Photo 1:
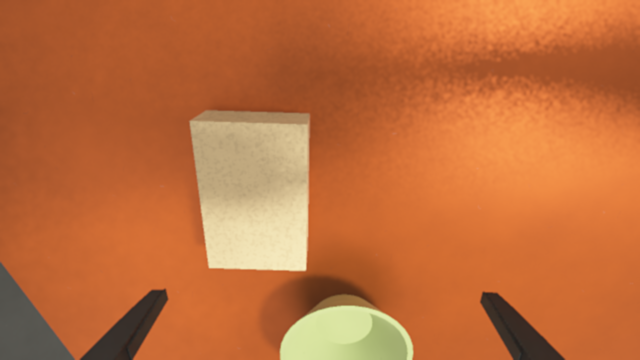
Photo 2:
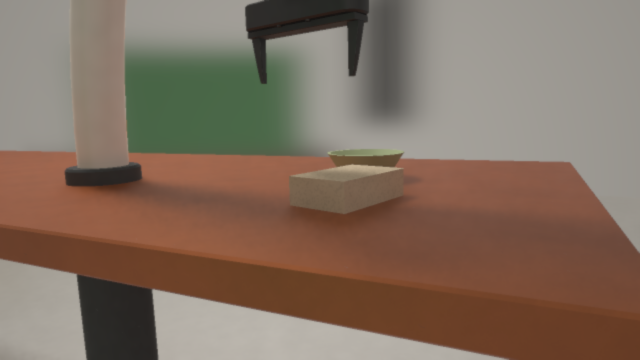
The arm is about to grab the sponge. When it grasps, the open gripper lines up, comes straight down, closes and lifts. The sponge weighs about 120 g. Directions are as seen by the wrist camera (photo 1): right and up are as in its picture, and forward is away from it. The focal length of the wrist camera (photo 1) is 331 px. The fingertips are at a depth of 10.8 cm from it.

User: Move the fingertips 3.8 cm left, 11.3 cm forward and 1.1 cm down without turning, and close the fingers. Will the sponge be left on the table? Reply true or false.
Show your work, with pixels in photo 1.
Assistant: Open fingertips: (189, 251) and (341, 252)
Their height above the table: 1.1 cm
Way in: clear.
The fingers overlap it by 1.5 cm from their tips.
Width at the pads: 6.0 cm
Once gripped, the pads press on it head-on.
Weight: about 120 g
Center of mass: (257, 193), 4.6 cm horizontally from the middle of where it's gripped
The pads can hold that.
Answer: false

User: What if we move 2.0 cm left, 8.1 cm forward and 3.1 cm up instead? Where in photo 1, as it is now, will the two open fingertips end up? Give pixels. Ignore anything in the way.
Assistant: (198, 190) and (376, 191)

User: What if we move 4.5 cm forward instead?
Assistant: (212, 260) and (433, 261)

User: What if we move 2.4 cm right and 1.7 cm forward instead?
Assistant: (251, 278) and (523, 280)

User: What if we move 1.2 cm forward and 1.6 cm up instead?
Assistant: (182, 239) and (465, 241)

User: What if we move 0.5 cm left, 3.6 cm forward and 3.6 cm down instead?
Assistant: (193, 347) and (428, 350)

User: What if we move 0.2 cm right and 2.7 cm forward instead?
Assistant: (204, 270) and (454, 272)

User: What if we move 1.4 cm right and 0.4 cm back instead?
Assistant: (205, 298) and (532, 301)
